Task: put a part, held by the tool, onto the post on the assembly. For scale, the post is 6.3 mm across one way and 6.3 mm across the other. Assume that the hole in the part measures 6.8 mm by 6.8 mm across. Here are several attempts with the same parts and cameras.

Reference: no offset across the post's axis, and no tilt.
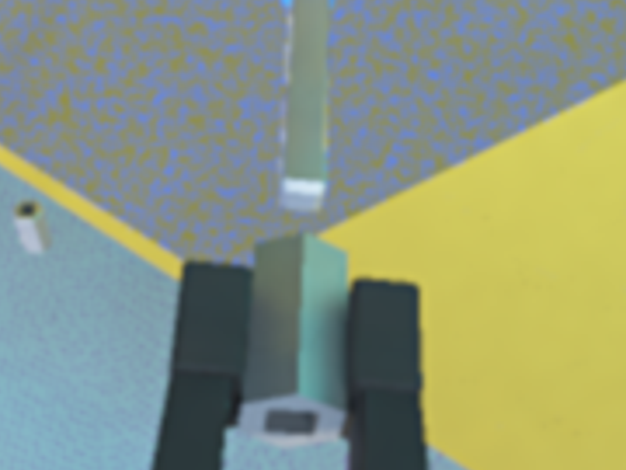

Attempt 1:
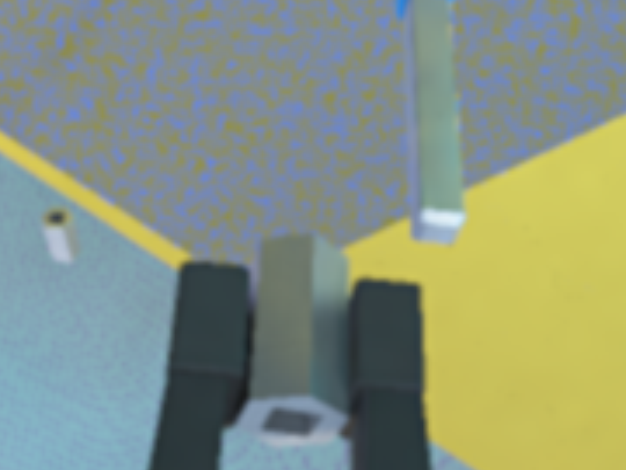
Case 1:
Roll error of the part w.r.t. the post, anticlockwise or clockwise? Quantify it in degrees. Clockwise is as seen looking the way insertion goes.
Clockwise, 10°
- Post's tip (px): (438, 233)

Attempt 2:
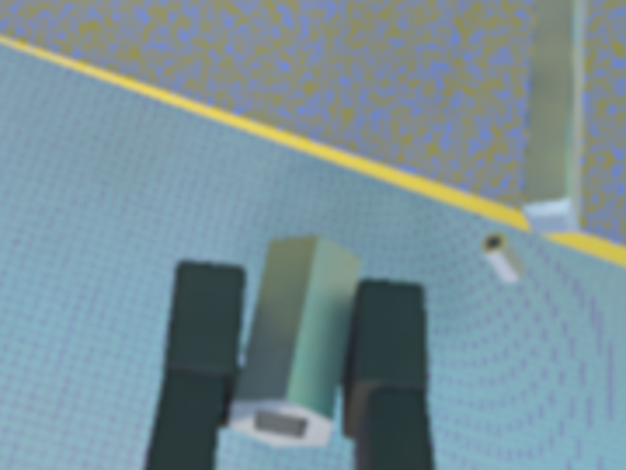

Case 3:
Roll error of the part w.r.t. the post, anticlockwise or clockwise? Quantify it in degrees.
Clockwise, 32°
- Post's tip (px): (550, 224)

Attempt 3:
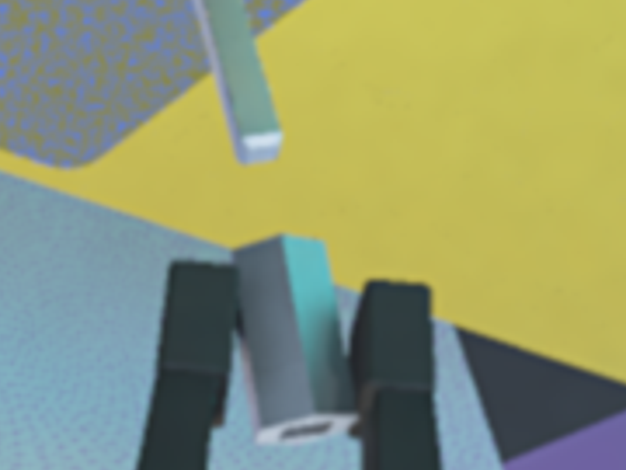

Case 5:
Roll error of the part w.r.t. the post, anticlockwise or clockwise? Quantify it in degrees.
0°
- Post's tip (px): (261, 154)

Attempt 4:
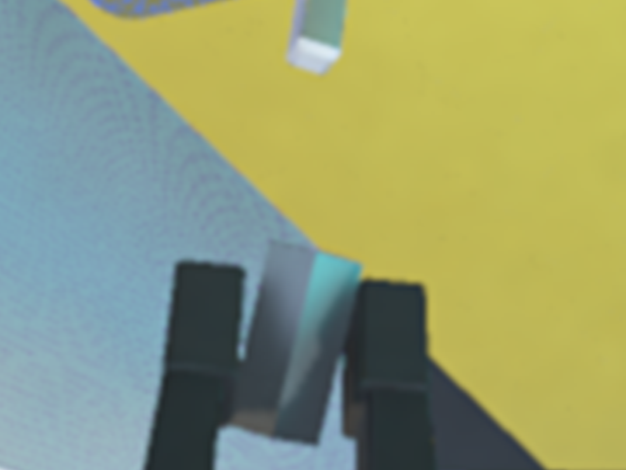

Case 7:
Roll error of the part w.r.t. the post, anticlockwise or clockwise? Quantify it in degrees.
Anticlockwise, 15°
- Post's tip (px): (312, 62)

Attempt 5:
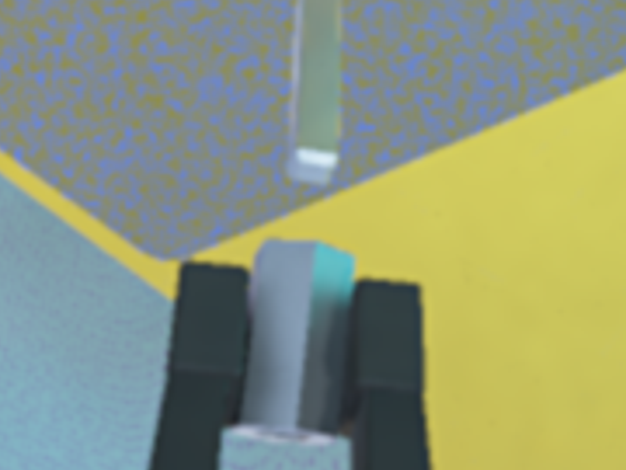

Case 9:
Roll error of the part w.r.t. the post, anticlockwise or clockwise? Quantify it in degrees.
Clockwise, 2°
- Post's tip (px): (311, 172)

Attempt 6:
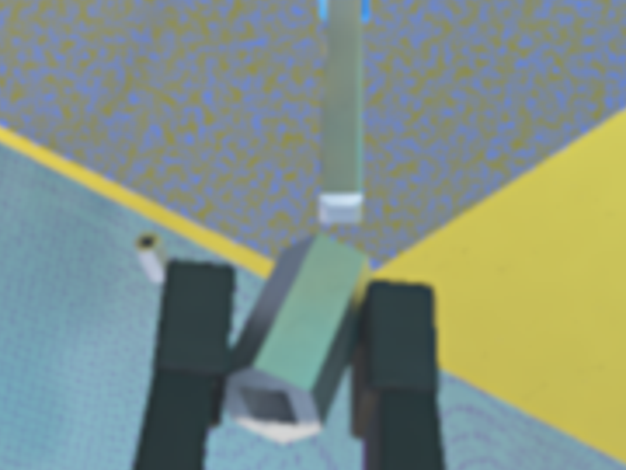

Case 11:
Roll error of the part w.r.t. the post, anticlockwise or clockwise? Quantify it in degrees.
Anticlockwise, 12°
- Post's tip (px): (341, 214)

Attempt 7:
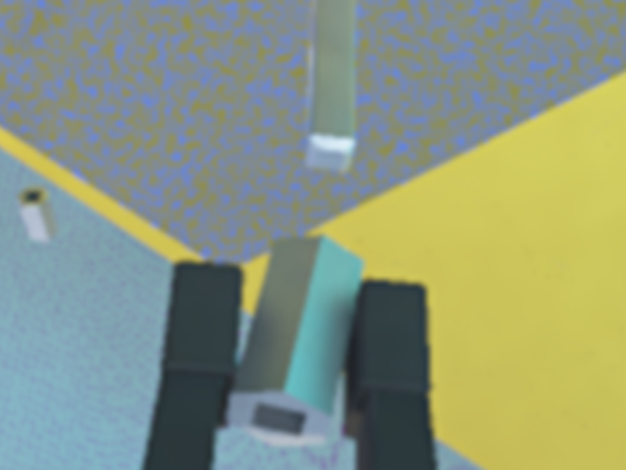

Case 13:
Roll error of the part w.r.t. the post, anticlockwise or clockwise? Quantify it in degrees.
0°
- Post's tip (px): (329, 159)
